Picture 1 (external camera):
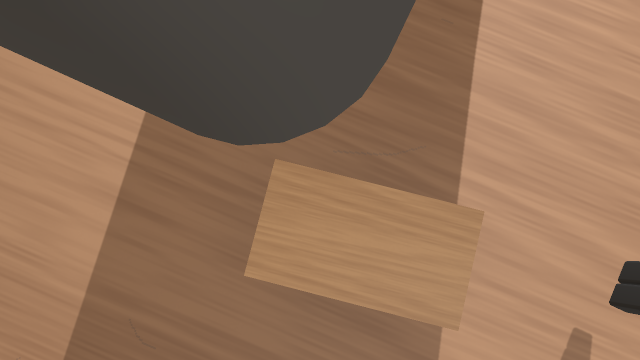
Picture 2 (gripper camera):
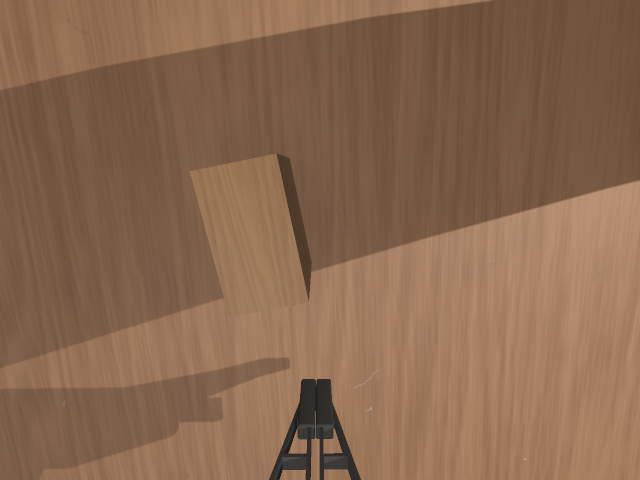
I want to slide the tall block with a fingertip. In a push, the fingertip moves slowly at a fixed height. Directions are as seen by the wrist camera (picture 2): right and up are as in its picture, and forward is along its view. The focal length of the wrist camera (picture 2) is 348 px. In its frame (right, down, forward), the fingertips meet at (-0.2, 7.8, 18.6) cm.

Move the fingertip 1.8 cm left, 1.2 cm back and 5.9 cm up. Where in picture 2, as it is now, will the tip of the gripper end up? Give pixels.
(278, 277)

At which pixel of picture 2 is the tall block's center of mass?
(263, 226)

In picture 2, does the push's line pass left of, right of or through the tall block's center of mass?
Through it

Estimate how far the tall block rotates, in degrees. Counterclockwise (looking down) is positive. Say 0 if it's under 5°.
0

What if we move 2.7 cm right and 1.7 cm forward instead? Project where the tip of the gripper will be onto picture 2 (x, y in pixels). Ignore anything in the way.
(362, 372)

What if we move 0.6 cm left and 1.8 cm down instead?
(304, 417)

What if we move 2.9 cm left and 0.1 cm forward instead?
(263, 383)
